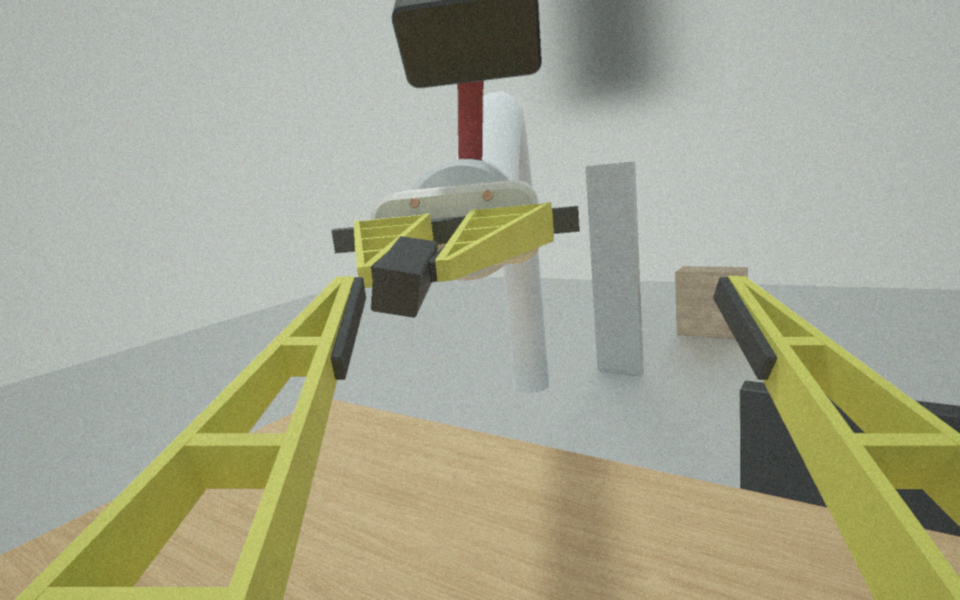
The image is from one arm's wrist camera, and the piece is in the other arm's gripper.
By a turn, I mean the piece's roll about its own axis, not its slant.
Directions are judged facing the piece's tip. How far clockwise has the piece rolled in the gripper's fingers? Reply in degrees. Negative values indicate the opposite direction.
14
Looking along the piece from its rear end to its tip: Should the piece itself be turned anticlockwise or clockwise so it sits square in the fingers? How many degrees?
14° clockwise
